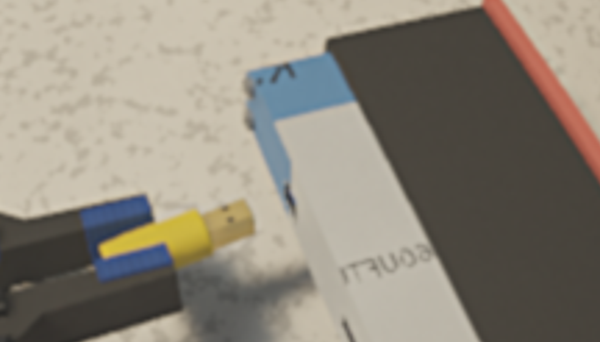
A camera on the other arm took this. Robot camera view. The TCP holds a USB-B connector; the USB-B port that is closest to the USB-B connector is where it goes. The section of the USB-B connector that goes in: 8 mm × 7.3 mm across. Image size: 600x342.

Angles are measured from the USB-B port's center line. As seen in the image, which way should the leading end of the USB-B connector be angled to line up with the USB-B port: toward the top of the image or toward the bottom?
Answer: bottom

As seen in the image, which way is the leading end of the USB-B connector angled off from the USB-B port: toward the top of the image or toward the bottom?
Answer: top
